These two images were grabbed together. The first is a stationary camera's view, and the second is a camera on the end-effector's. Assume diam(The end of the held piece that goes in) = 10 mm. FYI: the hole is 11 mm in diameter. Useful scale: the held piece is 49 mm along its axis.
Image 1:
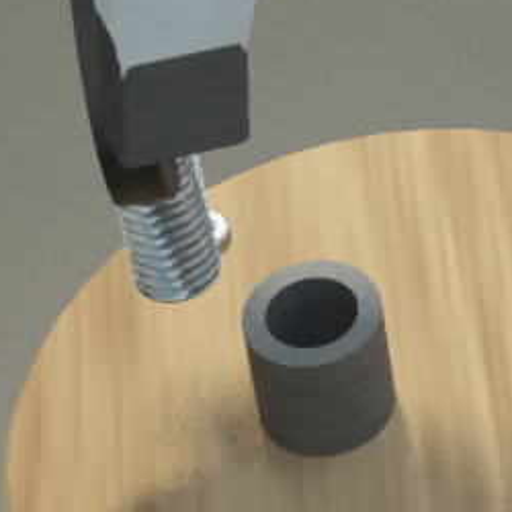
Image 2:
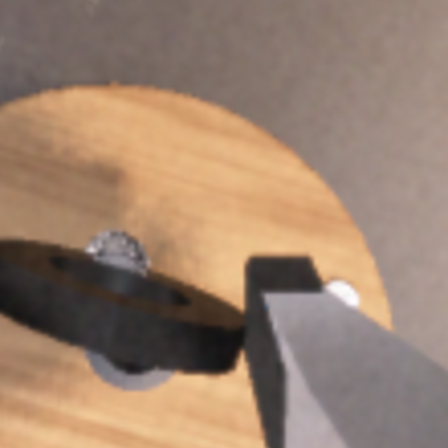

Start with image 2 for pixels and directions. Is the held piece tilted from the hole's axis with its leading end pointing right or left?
Left
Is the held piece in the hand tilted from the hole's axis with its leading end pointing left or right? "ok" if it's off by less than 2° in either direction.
Left
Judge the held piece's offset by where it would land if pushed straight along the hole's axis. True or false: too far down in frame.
False
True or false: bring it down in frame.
True
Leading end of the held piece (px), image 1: (179,275)
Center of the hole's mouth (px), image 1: (311,312)
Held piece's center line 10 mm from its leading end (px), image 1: (163,207)
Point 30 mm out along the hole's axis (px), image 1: (280,130)
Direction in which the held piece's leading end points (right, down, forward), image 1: [0.07, 0.83, 0.56]
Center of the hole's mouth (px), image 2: (134,340)
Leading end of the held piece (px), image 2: (114,263)
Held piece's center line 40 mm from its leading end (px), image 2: (112,315)
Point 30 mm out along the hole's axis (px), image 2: (113,386)
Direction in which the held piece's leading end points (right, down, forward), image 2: [0.00, -0.08, 1.00]
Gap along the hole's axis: 15.3 mm
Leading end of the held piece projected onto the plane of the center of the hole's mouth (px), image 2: (125,249)
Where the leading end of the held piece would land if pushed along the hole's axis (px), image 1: (197,365)
